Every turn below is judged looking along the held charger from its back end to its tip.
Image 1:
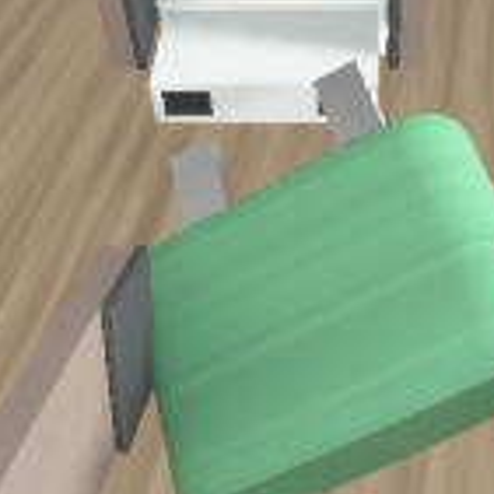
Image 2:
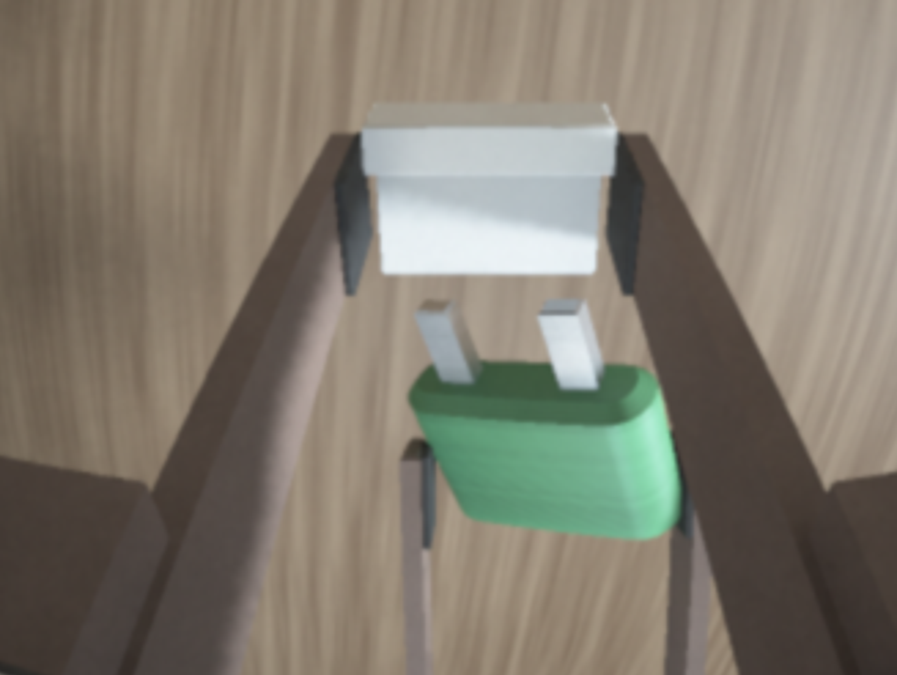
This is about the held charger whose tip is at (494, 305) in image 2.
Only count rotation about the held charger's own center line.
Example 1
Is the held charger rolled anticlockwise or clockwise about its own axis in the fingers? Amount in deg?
Anticlockwise, 24°
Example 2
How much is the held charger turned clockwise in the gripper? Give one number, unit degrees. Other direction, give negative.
-24
